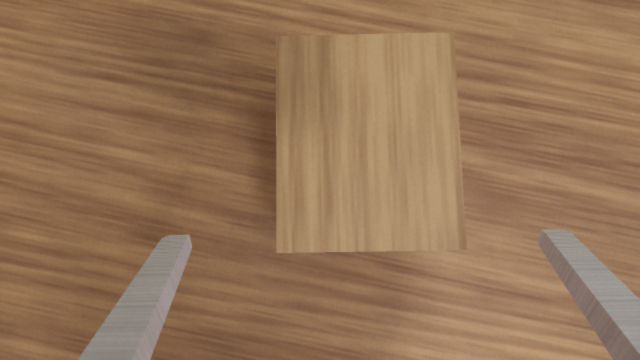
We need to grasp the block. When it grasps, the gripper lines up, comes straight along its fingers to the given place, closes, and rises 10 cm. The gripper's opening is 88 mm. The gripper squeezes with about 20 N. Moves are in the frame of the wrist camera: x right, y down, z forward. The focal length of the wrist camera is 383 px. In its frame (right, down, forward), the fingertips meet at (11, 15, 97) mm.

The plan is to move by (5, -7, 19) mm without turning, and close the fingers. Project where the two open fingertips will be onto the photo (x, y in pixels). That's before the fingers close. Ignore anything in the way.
(229, 208) and (520, 204)

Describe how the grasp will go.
It's held firmly, and lifts cleanly.
